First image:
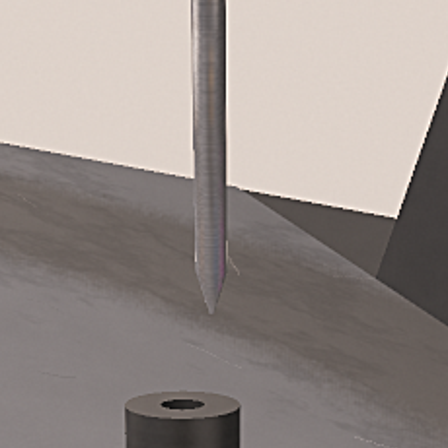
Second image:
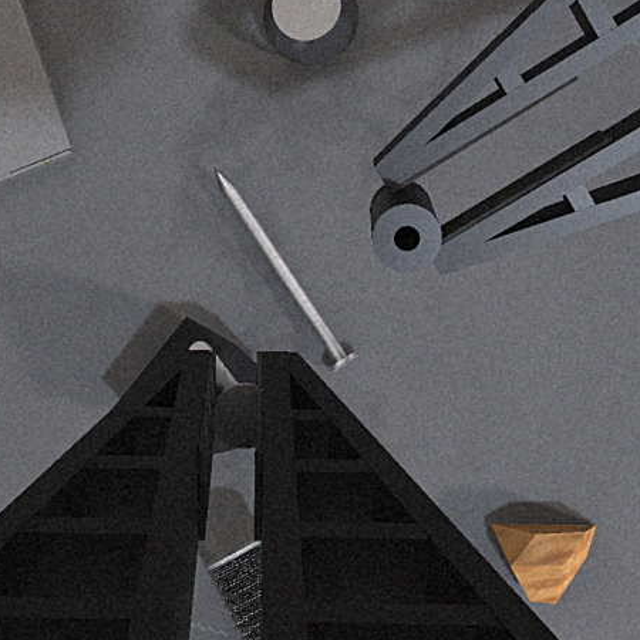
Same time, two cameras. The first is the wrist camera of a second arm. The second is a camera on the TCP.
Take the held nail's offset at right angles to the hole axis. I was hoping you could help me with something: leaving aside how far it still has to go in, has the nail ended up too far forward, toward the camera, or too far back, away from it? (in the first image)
back
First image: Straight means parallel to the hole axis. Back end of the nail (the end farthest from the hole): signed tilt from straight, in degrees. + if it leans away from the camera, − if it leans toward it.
-14°
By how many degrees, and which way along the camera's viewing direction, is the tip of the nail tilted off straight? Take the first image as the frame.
14° away from the camera
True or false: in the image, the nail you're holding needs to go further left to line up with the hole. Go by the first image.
True
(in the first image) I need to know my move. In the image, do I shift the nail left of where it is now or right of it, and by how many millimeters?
Left of it, 2.9 mm
